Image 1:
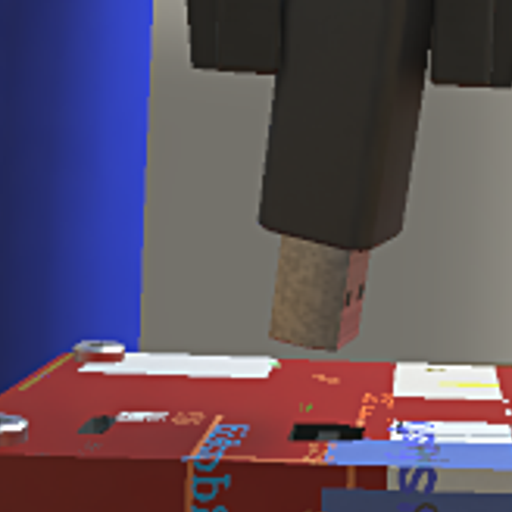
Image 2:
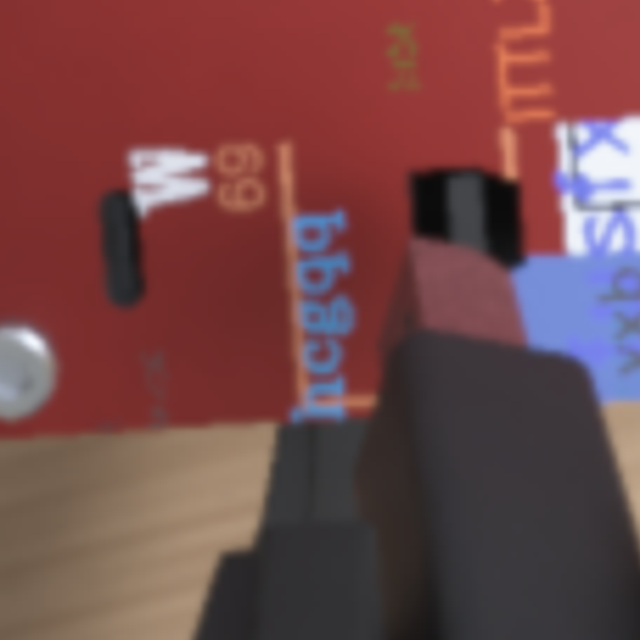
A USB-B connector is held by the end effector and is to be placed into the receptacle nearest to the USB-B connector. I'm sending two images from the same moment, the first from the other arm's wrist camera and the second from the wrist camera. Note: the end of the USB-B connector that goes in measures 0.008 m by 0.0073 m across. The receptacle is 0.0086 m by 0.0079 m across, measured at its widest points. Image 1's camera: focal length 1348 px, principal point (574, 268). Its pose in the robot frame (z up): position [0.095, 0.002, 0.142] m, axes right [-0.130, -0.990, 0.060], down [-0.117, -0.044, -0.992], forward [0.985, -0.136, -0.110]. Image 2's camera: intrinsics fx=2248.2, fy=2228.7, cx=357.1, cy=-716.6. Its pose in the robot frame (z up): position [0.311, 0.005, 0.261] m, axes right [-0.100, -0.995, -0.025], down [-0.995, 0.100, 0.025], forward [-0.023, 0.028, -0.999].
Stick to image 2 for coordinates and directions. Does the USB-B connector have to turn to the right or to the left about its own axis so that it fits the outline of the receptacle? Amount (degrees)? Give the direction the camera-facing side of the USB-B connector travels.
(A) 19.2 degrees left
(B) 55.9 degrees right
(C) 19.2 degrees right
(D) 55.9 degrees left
A
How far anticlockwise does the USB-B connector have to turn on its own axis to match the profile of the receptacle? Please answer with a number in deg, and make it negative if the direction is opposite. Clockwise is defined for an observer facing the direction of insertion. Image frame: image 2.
19.2
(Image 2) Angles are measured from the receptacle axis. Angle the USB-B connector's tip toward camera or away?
away
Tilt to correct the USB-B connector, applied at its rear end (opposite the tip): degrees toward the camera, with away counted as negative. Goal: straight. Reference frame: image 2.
9.4°
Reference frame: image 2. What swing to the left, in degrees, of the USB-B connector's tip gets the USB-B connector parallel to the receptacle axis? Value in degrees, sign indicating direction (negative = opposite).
-6.3
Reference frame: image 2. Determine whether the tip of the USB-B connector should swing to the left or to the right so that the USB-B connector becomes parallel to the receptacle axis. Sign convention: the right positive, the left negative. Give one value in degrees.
6.3
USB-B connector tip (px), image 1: (316, 337)
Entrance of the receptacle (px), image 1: (327, 432)
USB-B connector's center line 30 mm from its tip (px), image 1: (354, 62)
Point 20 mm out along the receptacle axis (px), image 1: (334, 249)
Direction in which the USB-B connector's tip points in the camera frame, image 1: [-0.18, 0.95, 0.26]
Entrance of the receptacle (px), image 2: (467, 226)
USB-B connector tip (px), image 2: (446, 299)
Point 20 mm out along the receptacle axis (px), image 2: (474, 372)
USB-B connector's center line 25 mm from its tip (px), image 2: (506, 586)
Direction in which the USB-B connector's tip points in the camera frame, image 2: [-0.09, -0.18, 0.98]
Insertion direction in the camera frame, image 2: [0.03, -0.03, 1.00]
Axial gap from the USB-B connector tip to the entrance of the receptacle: 10 mm
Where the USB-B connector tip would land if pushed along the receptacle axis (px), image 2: (443, 227)
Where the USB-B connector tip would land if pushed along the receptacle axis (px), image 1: (312, 432)
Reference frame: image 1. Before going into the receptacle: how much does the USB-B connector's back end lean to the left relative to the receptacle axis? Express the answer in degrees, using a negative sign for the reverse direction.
-5.3
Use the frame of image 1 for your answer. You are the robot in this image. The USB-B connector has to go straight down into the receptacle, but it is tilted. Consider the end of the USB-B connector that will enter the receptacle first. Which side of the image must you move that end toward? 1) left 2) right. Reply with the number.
2
